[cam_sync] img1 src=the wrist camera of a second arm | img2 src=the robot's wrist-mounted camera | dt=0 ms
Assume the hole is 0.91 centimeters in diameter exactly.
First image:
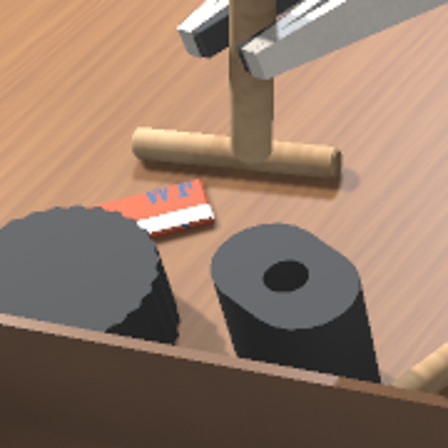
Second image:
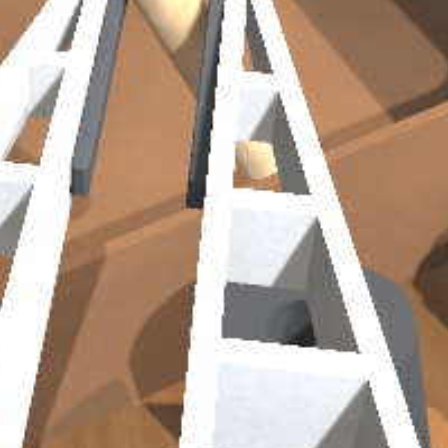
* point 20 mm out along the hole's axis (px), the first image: [266, 198]

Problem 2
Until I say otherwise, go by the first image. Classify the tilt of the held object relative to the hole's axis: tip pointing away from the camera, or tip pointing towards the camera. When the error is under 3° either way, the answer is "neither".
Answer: away

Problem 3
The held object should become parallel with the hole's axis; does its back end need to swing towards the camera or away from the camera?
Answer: away
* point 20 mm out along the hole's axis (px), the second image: [279, 227]
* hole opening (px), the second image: [297, 325]
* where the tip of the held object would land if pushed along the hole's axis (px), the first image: [284, 278]
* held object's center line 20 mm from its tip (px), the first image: [251, 73]
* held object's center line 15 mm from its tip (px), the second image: [218, 82]
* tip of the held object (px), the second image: [267, 161]

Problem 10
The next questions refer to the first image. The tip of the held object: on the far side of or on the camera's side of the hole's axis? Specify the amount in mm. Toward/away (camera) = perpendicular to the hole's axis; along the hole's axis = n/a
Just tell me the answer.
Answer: 0.3 mm to the camera's side
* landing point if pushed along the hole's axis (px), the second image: [296, 322]

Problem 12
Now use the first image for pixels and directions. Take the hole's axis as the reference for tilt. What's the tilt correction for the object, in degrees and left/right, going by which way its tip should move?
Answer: 9° right

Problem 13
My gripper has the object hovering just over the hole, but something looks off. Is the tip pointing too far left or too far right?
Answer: Too far left.
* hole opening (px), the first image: [286, 276]
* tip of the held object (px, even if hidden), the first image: [251, 149]

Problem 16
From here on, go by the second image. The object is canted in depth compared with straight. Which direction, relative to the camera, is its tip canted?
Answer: Toward the camera

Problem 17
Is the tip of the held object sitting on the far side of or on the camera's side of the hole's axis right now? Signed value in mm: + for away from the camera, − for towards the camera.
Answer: 0.5

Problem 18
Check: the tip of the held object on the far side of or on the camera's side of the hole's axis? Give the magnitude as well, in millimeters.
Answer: 0.5 mm to the far side

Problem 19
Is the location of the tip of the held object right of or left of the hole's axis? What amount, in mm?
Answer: 0.0 mm
